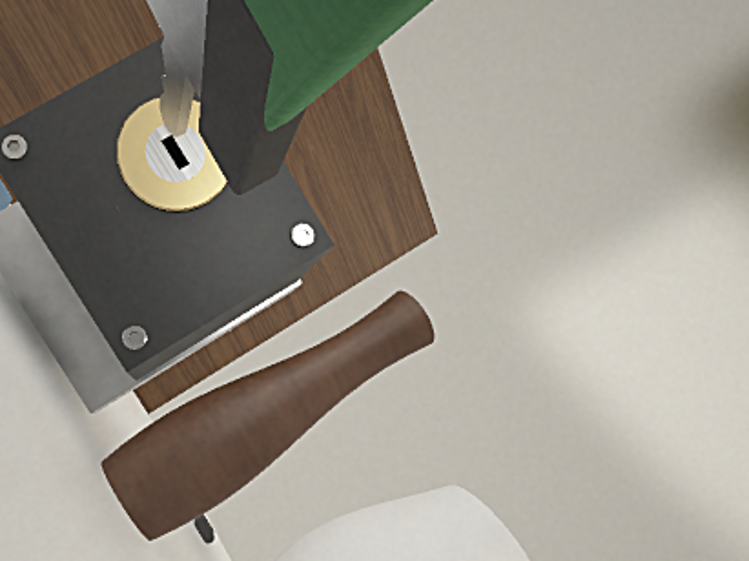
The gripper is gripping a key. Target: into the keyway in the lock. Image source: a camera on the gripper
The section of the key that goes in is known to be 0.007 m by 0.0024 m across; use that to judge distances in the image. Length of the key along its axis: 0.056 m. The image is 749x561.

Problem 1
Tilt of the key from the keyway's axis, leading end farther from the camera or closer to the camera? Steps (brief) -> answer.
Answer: If it were straight, the key would be seen about 24° from end-on
It's seen about 20° from end-on
Its rear end leans 24 - 20 = 4° closer to the camera, so its leading end points farther from the camera
Answer: Farther

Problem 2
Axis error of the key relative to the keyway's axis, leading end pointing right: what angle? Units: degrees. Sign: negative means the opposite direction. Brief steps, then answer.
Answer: Leading end at (171, 124)
30 mm back along its center line: (180, 50)
If it were straight, that would be at (172, 33)
The difference has a component of 8.8 px right
At about 6.74 px/mm, that's 8.8 / 6.74 = 1.3 mm
Its rear end leans asin(1.3 / 30) = 2° that way, so its leading end points left
Answer: -2

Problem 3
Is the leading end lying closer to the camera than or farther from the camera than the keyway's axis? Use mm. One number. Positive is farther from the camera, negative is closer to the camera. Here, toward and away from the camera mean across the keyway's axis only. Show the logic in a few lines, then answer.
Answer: Leading end at (171, 124), keyway at (175, 152)
Gap along the axis ≈ 13.3 mm
Pushed straight in, it lands at (170, 151)
Its miss has a component of 0.3 px farther from the camera
Scale that way ≈ 4.55 px/mm
Offset = 0.3 / 4.55 = 0.1 mm
Answer: 0.1

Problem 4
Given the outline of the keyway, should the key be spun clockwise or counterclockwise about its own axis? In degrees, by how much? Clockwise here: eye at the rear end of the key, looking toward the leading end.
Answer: Counterclockwise, 2 degrees

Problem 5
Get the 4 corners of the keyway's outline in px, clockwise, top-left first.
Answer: (160, 140), (171, 134), (189, 164), (179, 170)

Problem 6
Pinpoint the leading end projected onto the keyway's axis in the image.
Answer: (176, 125)
